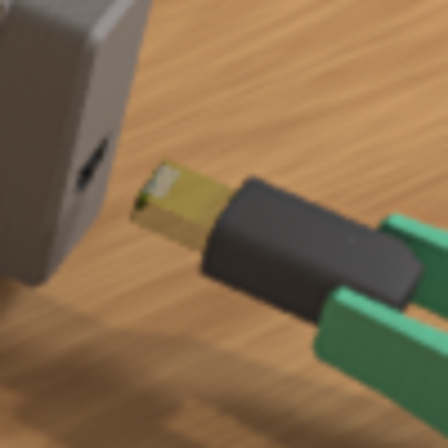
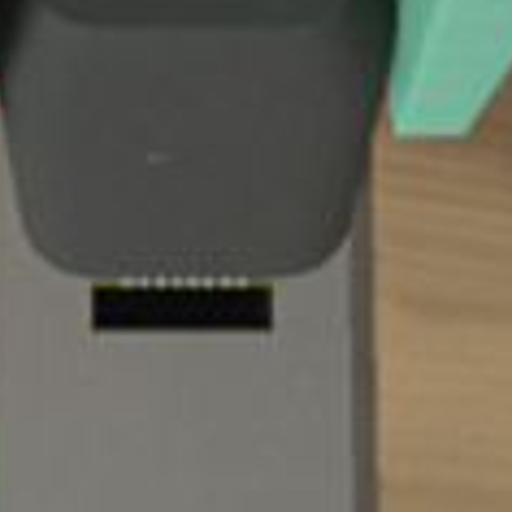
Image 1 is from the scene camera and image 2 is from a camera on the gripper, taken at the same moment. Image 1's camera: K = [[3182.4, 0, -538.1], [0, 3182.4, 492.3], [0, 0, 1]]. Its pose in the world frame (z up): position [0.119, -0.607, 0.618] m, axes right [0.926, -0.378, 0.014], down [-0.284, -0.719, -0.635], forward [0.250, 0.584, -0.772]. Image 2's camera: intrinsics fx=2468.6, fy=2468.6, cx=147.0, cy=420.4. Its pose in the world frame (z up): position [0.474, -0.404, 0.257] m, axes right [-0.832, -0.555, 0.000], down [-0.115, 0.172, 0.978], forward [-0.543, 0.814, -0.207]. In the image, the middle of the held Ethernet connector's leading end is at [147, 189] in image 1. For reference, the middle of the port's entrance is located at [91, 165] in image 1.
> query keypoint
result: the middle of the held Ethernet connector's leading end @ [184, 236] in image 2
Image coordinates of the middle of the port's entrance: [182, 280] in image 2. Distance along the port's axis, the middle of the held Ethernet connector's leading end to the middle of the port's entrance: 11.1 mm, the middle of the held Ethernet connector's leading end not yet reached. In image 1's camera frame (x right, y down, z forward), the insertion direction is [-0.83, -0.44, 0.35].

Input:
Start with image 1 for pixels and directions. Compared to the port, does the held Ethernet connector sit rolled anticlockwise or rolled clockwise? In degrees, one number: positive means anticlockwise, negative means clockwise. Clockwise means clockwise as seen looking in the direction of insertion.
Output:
0
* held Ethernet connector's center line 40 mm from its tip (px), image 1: [354, 282]
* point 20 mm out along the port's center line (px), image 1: [192, 210]
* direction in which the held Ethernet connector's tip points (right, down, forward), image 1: [-0.83, -0.44, 0.34]
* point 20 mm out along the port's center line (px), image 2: [186, 191]
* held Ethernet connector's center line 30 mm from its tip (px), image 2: [188, 68]
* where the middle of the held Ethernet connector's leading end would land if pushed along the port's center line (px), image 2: [182, 282]
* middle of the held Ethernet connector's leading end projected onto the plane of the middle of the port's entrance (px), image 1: [91, 164]
